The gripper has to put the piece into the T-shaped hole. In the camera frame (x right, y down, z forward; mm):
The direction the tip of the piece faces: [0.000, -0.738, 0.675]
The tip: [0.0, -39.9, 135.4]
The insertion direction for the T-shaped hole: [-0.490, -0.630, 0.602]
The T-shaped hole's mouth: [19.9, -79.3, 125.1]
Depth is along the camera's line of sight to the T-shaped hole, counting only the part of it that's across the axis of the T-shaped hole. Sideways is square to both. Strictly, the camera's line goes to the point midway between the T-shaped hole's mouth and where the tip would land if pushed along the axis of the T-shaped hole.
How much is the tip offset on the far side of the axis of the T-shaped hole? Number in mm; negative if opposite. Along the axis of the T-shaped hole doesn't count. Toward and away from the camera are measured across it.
-2.4
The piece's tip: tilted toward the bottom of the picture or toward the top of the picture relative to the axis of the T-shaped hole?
Up
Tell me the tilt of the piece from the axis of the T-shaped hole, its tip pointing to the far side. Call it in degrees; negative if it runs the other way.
23.9
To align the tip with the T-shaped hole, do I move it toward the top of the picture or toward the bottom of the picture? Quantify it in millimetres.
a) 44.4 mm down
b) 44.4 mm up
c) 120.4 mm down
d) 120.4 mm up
b
